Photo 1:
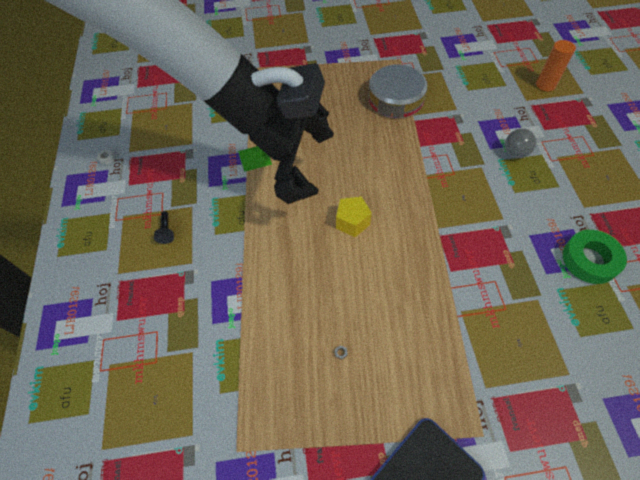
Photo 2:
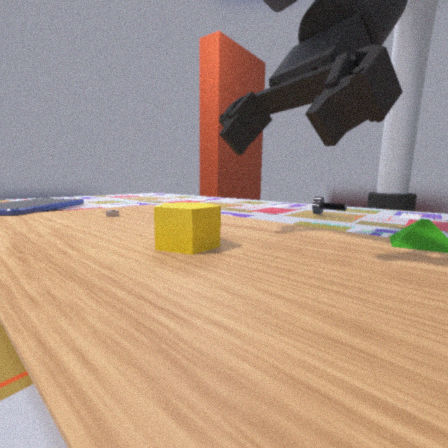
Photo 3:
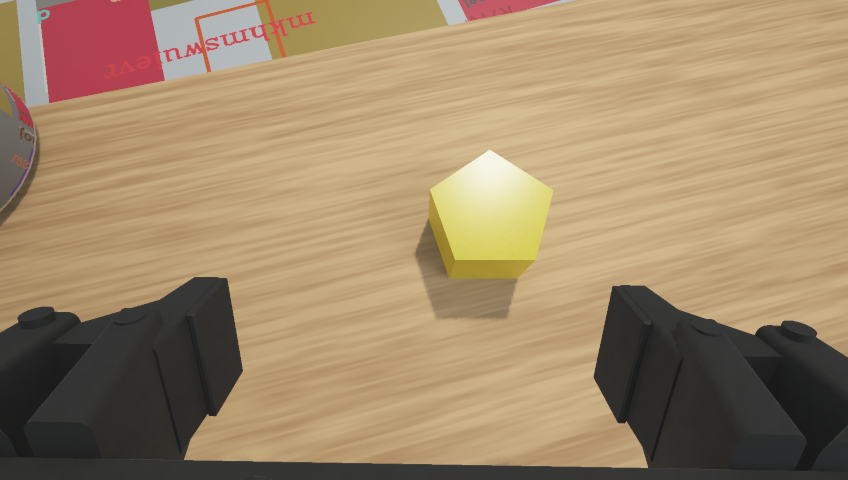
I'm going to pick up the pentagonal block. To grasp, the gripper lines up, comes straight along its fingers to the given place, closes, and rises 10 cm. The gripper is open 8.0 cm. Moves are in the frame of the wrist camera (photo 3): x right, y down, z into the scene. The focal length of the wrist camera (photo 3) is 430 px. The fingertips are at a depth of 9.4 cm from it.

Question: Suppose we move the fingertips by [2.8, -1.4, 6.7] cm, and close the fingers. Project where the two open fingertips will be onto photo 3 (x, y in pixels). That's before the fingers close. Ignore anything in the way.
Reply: [389, 253] and [602, 257]

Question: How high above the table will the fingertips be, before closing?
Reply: 1.4 cm

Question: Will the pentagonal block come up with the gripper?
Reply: Yes
